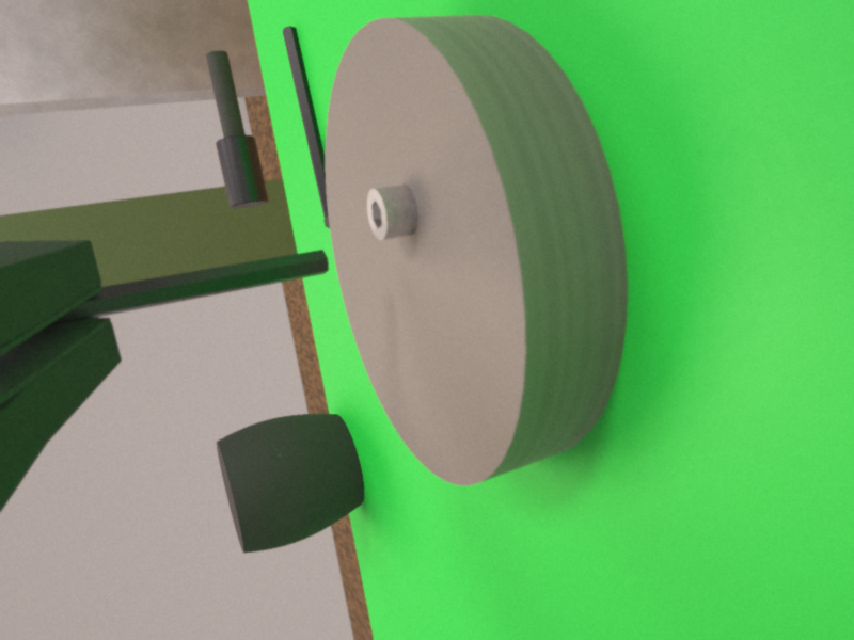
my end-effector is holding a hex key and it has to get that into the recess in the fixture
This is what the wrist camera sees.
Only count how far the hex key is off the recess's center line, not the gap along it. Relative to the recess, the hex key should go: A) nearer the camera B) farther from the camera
A
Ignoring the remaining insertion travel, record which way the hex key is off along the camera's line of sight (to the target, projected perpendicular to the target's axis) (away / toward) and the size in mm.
Away, 10.1 mm
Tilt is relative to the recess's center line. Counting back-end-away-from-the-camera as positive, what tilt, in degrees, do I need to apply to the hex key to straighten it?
5 degrees
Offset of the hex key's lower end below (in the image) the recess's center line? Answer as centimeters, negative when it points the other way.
0.59
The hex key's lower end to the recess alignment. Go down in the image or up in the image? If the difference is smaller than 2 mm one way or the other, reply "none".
up
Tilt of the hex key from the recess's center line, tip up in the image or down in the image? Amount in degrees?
0°
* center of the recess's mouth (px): (376, 214)
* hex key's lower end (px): (324, 261)
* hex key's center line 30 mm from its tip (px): (130, 296)
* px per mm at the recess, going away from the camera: 2.2
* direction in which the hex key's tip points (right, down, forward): [0.86, -0.20, 0.47]
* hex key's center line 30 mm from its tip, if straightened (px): (130, 297)
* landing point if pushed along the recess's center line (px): (363, 254)
